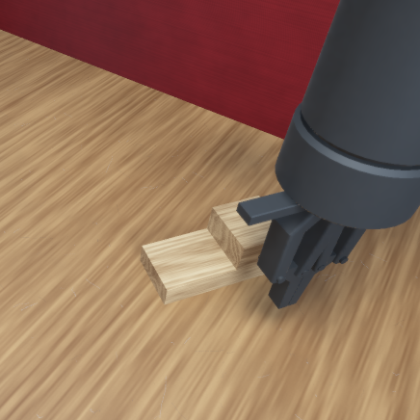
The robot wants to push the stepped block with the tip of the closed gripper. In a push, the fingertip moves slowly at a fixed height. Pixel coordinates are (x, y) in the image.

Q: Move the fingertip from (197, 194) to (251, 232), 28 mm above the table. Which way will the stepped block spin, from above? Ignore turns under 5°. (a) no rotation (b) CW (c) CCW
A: b
